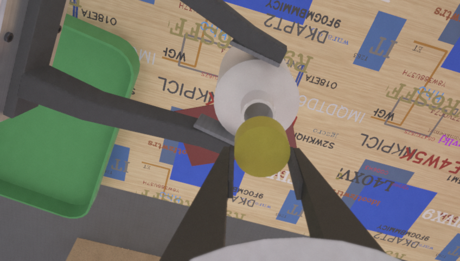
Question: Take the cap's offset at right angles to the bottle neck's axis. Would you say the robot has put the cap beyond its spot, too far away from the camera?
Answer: Yes
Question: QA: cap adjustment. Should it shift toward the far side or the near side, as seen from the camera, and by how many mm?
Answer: Near side, 3.3 mm
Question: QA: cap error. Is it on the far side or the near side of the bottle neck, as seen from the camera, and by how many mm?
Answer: Far side, 3.3 mm
